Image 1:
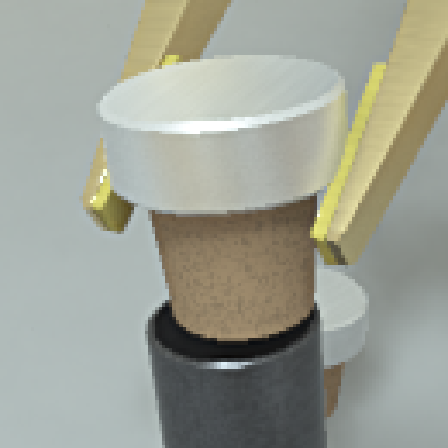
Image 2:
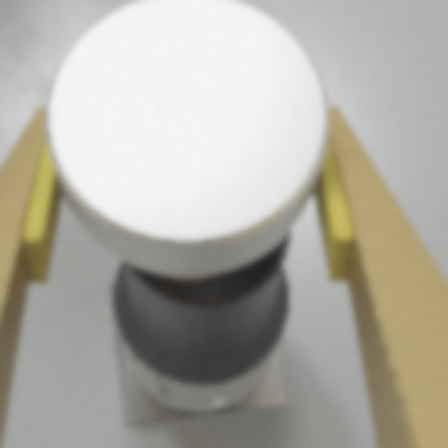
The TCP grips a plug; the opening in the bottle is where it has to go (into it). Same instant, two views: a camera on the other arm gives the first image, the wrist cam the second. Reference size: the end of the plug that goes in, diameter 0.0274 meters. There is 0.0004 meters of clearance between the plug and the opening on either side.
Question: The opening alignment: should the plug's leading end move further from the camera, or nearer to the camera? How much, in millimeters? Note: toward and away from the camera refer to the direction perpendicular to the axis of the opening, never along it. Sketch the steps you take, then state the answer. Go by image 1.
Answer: Image 1: leading end at (243,303), opening at (232,318)
Image 2: leading end at (188,211), opening at (204,223)
Let g be the gap along the axis, d the offset away from image 1's camera, and s the offset to the right in image 1
s ≈ 2.1 mm
In image 1 it looks 2.4 mm out along the axis: 0.87 g + 0.49 d = 2.4
In image 2 it looks 1.8 mm out along the axis: 0.35 g - 0.78 d - 0.53 s = 1.8
Solving: g = 3.9 mm, d = -2.0 mm
=> further, 2.0 mm
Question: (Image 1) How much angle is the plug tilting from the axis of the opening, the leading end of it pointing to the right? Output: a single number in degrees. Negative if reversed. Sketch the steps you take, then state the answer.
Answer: Leading end at (243,303)
30 mm back along its center line: (226,135)
If it were straight, that would be at (226,135)
The difference has a component of 0.0 px to the right
At about 6.37 px/mm, that's 0.0 / 6.37 = 0.0 mm
Its tail end leans asin(0.0 / 30) = 0° that way
=> 0
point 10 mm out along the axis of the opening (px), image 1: (227,266)
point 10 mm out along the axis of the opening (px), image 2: (205,202)
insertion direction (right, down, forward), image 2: [-0.01, 0.48, 0.88]
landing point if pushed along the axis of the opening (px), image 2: (188,219)
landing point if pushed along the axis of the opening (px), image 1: (245,322)
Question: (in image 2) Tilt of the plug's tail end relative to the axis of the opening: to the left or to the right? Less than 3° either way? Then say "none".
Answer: none
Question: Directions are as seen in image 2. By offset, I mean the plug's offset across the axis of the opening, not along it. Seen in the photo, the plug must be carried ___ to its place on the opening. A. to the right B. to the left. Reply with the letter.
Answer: A
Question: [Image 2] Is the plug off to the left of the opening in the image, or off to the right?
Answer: It's off to the left.
